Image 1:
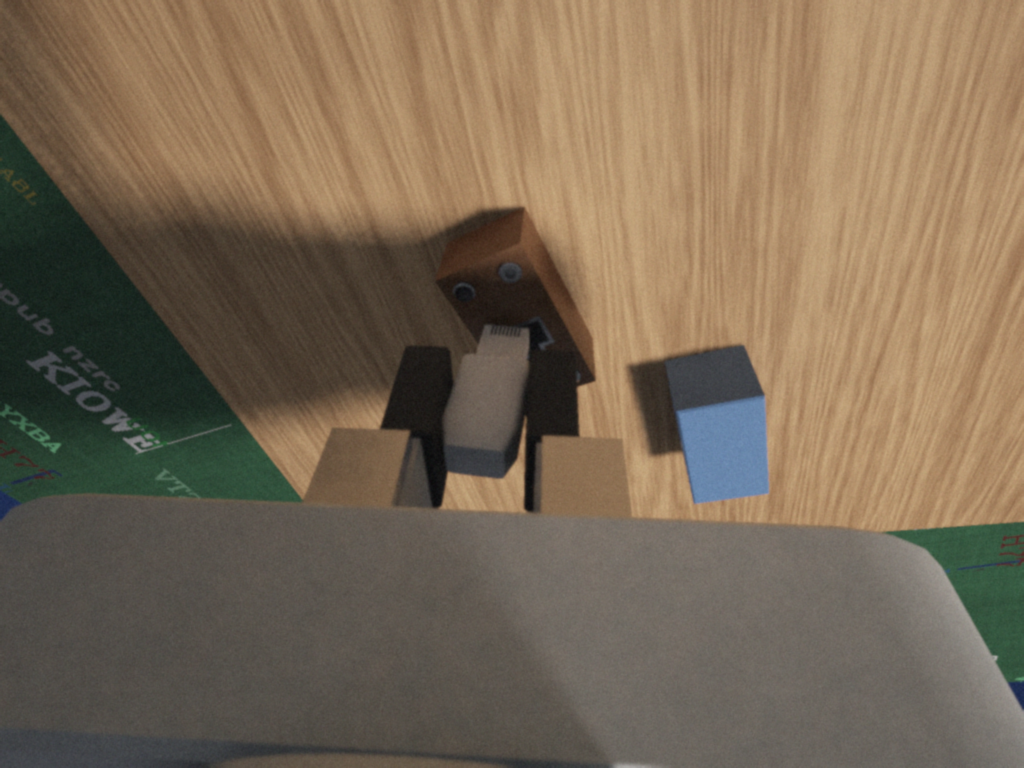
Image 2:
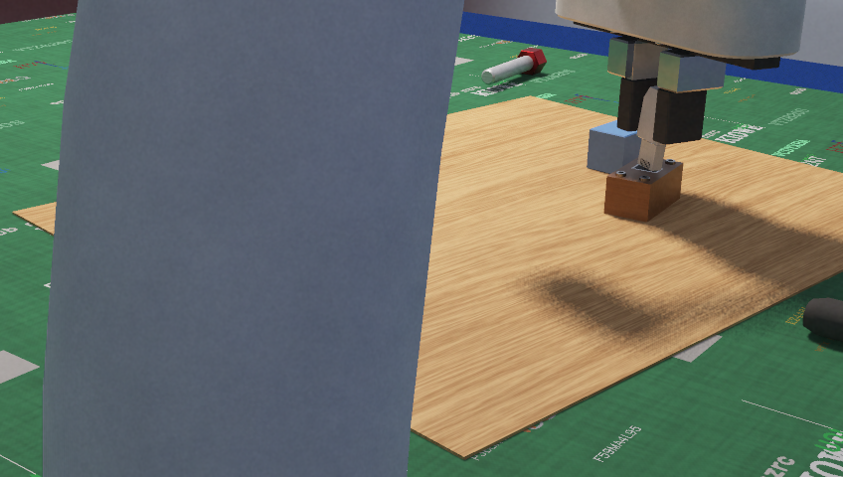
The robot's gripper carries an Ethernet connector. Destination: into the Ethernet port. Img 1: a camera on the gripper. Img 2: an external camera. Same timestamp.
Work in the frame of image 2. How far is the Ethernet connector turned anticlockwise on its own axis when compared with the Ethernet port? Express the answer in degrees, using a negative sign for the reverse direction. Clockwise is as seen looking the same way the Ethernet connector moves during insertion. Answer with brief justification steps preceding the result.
Across its tip, its midline runs from (642, 167) to (655, 166)
Matched to the Ethernet port, that would run from (646, 168) to (652, 164)
So it's rolled about 28° clockwise
Answer: -28

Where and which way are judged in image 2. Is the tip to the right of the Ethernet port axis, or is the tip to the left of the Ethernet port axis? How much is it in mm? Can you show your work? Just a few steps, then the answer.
Tip at (649, 166), Ethernet port at (647, 168)
Gap along the axis ≈ 2.4 mm
Pushed straight in, it lands at (648, 171)
Its miss has a component of 2.0 px to the right
Scale that way ≈ 1.93 px/mm
Offset = 2.0 / 1.93 = 1.0 mm
Answer: Right, 1.0 mm

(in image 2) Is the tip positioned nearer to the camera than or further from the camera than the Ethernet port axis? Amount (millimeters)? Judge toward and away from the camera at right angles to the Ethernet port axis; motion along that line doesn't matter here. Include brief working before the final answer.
Image 2: tip at (649, 166), Ethernet port at (647, 168)
Image 1: tip at (507, 336), Ethernet port at (522, 338)
Let g be the gap along the axis, d the offset away from image 2's camera, and s the offset to the right in image 2
s ≈ 1.0 mm
In image 2 it looks 1.0 mm out along the axis: 0.96 g + 0.28 d = 1.0
In image 1 it looks -4.2 mm across the axis (right is positive): 0.78 d - 0.63 s = -4.2
Solving: g = 2.4 mm, d = -4.6 mm
Answer: Nearer, 4.6 mm

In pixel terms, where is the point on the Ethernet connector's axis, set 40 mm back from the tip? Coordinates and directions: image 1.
(476, 453)

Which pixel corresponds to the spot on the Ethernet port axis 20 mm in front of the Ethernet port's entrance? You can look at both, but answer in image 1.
(518, 387)

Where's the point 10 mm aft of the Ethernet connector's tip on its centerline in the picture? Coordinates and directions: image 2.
(652, 149)

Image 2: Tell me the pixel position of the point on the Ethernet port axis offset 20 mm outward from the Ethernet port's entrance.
(650, 132)

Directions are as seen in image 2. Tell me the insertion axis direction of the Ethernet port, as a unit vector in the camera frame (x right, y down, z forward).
[-0.02, 0.94, 0.35]

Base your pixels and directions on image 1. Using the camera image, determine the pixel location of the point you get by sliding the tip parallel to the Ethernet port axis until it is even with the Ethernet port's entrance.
(507, 330)

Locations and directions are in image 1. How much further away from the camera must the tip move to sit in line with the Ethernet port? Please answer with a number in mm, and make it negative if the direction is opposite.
2.0

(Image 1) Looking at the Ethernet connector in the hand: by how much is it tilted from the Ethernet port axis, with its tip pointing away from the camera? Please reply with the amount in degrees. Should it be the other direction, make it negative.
-3

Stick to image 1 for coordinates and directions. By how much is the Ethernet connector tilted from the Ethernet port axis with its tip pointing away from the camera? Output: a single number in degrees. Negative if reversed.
-3
